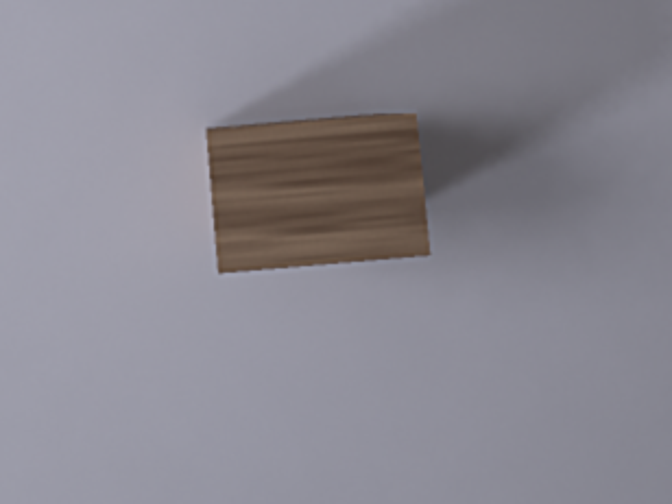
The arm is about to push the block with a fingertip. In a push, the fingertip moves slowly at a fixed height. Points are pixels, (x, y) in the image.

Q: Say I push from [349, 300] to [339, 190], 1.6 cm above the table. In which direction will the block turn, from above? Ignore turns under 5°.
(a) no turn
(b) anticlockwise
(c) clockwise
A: b
